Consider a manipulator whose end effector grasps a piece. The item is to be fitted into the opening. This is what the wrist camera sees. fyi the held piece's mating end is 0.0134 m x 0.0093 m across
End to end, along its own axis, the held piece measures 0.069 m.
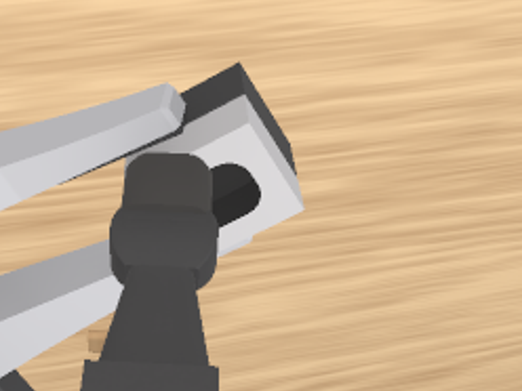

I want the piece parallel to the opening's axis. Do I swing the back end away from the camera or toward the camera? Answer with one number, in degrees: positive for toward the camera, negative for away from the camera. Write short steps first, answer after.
If it were straight, the piece would be seen about 31° from end-on
It's seen about 42° from end-on
Its back end leans 42 - 31 = 11° away from the camera, so its tip points toward the camera
=> 11
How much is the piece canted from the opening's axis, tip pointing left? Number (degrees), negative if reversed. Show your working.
Tip at (169, 172)
30 mm back along its center line: (157, 320)
If it were straight, that would be at (172, 290)
The difference has a component of 17.0 px left
At about 7.5 px/mm, that's 17.0 / 7.5 = 2.3 mm
Its back end leans asin(2.3 / 30) = 4° that way, so its tip points right
=> -4
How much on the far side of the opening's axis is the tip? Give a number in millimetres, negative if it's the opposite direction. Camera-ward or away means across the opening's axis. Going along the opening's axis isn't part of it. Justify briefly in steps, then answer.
Tip at (169, 172), opening at (214, 199)
Gap along the axis ≈ 10.2 mm
Pushed straight in, it lands at (168, 139)
Its miss has a component of 61.8 px toward the camera
Scale that way ≈ 5.13 px/mm
Offset = 61.8 / 5.13 = 12.0 mm
=> -12.0
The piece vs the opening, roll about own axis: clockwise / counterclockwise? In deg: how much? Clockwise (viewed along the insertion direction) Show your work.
Across its tip, its midline runs from (132, 170) to (206, 173)
Matched to the opening, that would run from (138, 184) to (201, 159)
So it's rolled about 32° clockwise
=> Clockwise, 32 deg
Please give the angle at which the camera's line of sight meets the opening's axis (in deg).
33 deg
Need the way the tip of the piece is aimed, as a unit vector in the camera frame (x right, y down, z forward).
[0.05, -0.68, 0.73]
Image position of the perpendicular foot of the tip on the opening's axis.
(217, 233)
